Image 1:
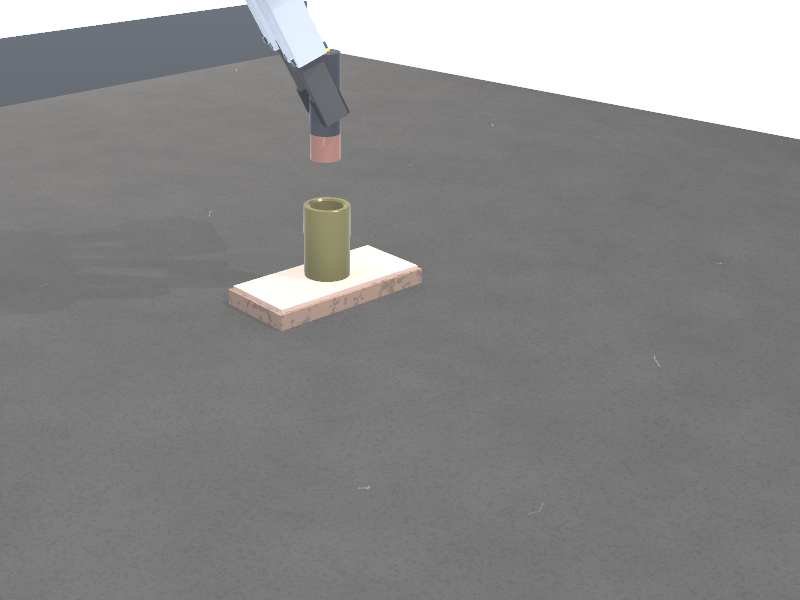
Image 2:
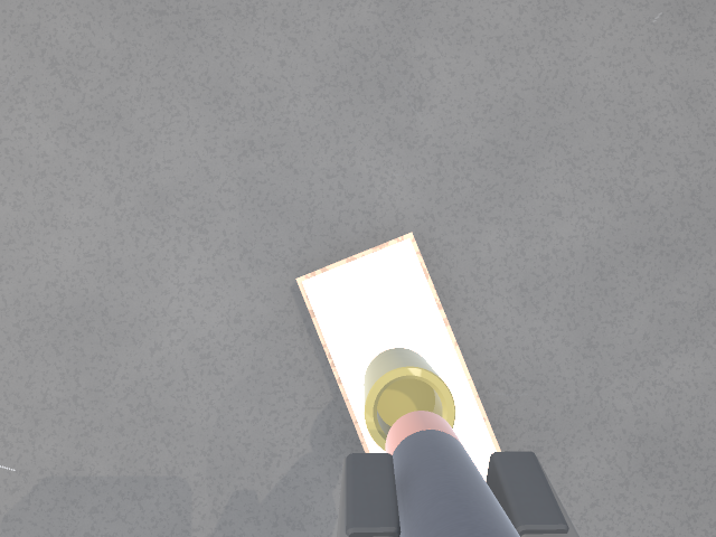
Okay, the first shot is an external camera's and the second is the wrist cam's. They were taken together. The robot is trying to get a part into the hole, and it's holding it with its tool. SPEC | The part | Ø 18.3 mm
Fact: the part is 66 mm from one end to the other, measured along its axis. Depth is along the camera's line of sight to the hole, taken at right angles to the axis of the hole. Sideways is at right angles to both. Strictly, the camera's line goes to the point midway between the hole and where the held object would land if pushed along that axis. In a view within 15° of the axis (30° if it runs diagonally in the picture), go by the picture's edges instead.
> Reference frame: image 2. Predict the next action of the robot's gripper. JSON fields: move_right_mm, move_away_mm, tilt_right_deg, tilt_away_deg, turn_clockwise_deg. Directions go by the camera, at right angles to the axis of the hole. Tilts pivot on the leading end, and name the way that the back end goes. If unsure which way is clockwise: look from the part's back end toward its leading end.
{"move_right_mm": 0.4, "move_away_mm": -0.8, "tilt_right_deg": 0, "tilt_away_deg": 0, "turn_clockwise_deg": 0}
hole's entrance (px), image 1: [326, 204]
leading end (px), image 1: [325, 159]
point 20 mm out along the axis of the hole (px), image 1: [326, 173]
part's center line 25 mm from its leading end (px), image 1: [325, 118]
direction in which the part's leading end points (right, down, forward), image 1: [-0.02, 0.92, 0.40]
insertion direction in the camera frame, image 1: [-0.02, 0.92, 0.40]
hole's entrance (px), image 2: [410, 412]
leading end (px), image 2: [421, 446]
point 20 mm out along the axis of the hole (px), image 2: [417, 432]
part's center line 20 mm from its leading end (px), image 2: [432, 477]
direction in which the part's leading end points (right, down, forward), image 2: [-0.01, 0.03, 1.00]
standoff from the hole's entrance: 28.8 mm
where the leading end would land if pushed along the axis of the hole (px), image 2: [409, 415]
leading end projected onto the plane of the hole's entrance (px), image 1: [325, 204]
